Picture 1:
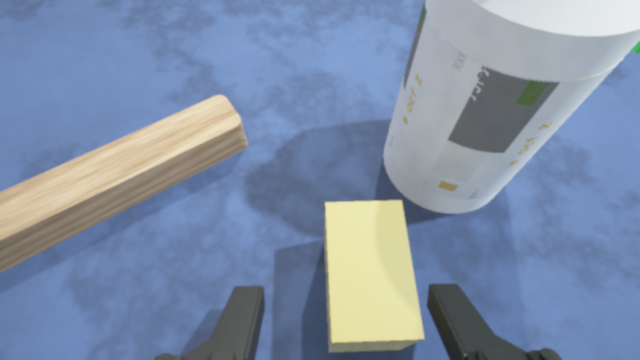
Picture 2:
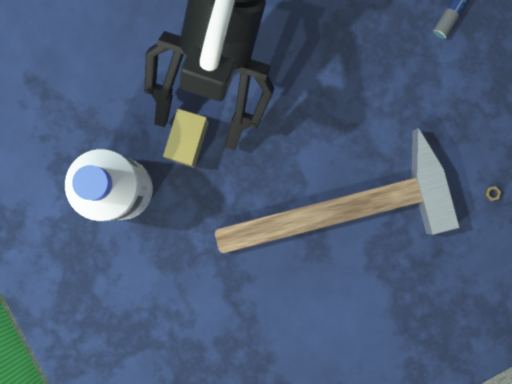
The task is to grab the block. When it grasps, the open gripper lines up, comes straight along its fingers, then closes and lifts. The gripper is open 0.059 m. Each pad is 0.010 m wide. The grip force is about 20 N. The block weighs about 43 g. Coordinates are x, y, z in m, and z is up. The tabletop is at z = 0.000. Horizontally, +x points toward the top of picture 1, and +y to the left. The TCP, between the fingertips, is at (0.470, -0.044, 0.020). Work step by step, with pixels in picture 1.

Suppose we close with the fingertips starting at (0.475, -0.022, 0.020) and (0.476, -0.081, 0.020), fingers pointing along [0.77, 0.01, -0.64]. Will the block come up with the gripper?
Open fingertips: (286, 280) and (445, 278)
Their height above the table: 0.020 m
Way in: clear.
The fingers overlap it by 0.028 m from their tips.
Width at the pads: 0.027 m
Once gripped, the pads press on it head-on.
Weight: about 43 g
Center of mass: (364, 278)
The pads can hold that.
Answer: Yes.
